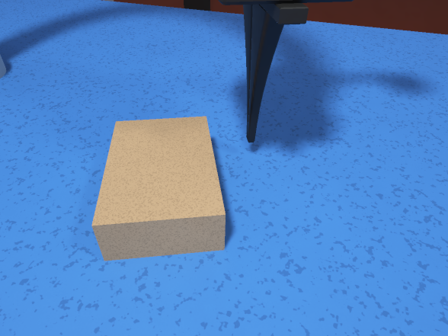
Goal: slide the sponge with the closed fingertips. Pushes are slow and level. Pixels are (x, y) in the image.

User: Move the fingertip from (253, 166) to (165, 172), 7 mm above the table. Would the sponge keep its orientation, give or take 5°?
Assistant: No
